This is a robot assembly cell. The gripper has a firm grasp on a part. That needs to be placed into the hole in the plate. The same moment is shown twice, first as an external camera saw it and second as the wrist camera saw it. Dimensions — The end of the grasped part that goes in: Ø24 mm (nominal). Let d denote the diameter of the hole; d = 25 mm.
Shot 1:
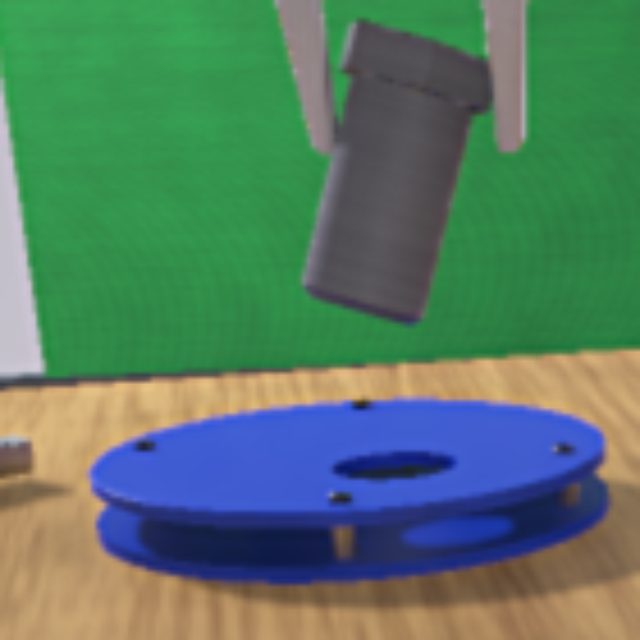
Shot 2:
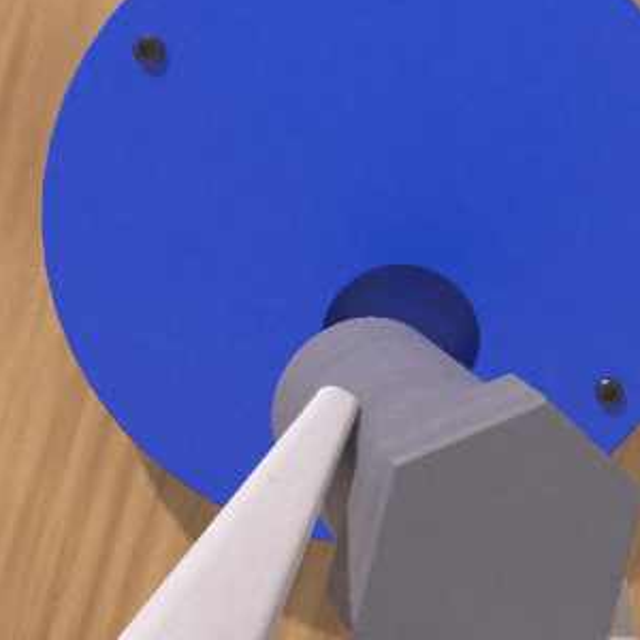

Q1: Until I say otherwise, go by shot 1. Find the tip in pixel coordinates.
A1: [360, 311]
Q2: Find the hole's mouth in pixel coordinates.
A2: [394, 465]
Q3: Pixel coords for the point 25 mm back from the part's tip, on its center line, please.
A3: [391, 183]
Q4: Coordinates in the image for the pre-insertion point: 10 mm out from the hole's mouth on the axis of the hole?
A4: [390, 415]
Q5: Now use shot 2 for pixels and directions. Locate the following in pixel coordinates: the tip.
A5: [359, 402]
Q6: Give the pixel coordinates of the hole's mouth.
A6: [400, 341]
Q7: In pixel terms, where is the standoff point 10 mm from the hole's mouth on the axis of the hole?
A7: [397, 360]
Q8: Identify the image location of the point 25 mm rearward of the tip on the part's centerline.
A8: [418, 465]
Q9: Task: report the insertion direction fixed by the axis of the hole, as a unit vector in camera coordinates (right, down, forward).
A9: [-0.09, -0.11, 0.99]
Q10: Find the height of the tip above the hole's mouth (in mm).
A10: 30.7
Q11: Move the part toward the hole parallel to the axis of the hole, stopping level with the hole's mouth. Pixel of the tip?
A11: [376, 338]
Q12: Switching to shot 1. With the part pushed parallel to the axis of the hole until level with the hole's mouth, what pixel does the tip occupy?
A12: [375, 467]
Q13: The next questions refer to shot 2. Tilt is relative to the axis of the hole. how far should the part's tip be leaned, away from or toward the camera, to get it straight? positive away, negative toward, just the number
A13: -5°
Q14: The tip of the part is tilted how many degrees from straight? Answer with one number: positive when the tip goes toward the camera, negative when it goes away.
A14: -5°
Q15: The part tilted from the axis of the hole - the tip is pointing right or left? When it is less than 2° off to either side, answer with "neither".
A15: Left
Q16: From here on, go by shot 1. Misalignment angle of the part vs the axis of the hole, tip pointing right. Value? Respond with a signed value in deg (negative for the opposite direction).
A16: -19
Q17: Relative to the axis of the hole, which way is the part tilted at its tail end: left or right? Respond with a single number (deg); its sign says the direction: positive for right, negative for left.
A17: 19
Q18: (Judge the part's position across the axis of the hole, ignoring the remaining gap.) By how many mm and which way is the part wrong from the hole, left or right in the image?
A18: 3.8 mm left
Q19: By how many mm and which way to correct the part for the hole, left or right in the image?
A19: 3.8 mm right
